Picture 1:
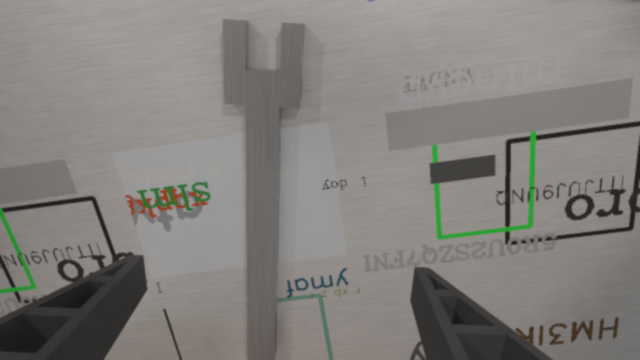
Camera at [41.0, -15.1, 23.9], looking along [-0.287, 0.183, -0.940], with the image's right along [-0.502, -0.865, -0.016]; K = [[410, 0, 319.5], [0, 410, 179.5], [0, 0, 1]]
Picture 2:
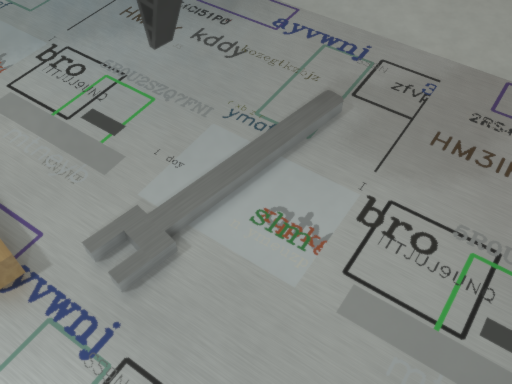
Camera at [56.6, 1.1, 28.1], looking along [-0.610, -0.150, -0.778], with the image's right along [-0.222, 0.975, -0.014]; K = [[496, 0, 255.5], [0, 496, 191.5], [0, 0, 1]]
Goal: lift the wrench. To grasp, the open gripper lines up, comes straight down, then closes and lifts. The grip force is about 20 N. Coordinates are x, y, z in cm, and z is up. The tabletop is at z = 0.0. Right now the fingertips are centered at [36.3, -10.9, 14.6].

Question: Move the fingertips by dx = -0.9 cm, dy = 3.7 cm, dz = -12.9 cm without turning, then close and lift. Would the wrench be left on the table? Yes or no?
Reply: Yes

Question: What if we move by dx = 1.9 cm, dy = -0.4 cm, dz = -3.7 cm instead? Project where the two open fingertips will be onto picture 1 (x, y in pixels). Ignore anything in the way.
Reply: [163, 163] and [375, 172]

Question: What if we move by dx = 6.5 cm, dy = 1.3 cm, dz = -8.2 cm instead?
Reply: [106, 59] and [277, 66]

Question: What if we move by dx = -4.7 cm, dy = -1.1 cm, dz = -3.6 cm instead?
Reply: [285, 300] and [474, 308]
